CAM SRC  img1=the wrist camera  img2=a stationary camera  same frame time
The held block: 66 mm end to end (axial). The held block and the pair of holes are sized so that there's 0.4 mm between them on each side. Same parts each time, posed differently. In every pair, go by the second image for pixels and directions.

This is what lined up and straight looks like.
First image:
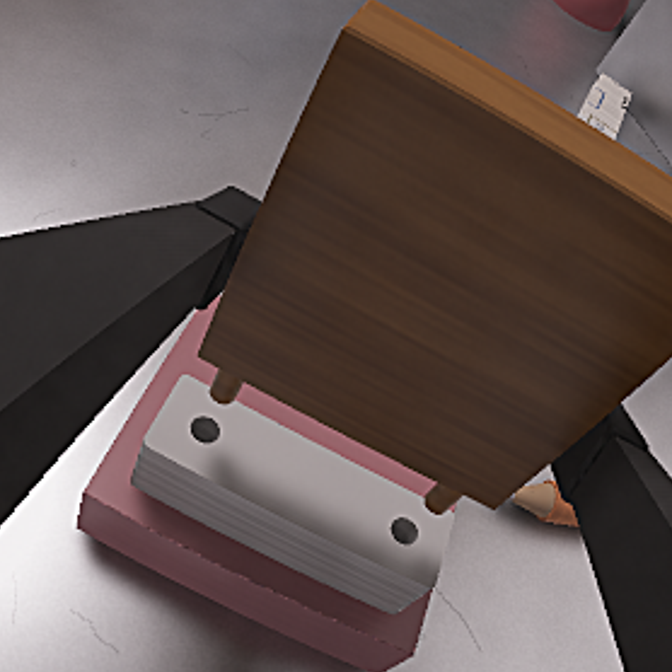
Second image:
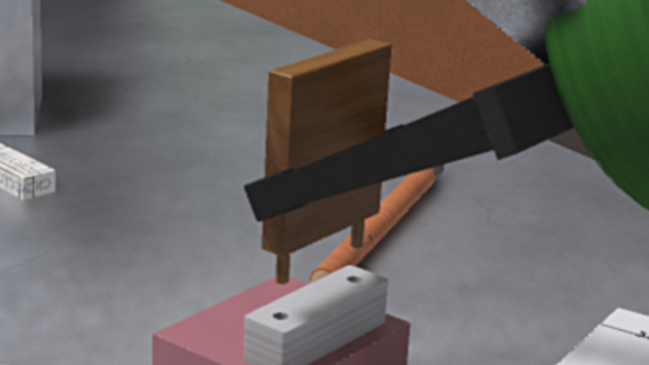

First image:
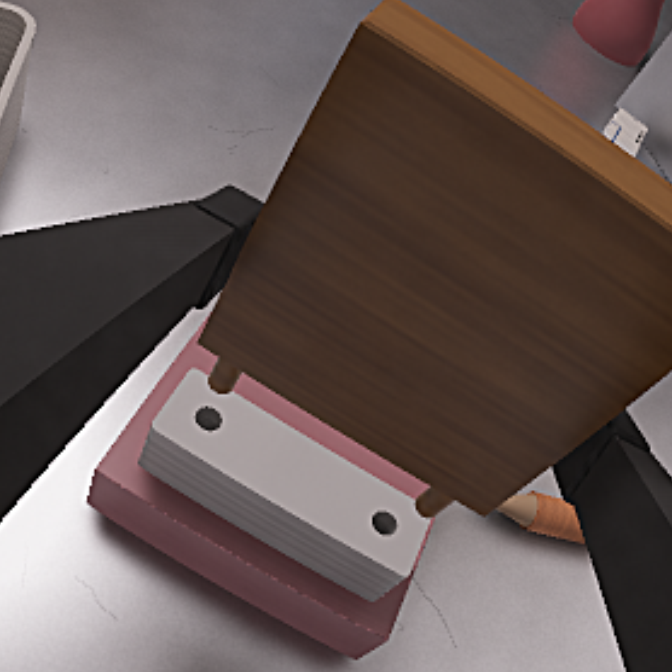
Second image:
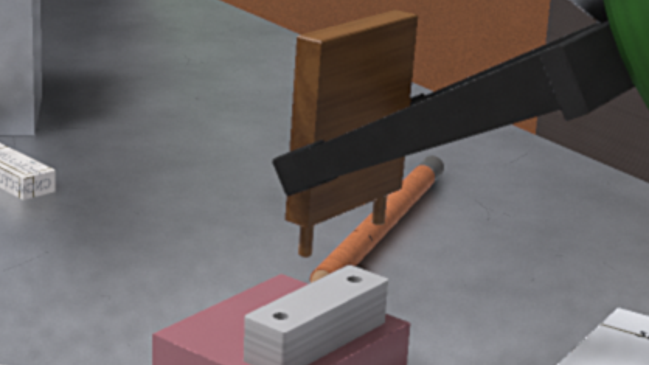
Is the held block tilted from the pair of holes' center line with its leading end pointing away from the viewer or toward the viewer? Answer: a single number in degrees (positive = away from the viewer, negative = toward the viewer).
-1

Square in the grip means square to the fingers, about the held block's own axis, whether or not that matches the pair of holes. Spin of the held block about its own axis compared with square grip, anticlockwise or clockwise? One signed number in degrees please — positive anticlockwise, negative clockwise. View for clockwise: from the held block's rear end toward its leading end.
-3

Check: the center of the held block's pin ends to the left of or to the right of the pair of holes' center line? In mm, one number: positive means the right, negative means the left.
6.2
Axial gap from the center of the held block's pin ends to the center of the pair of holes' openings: 21.7 mm
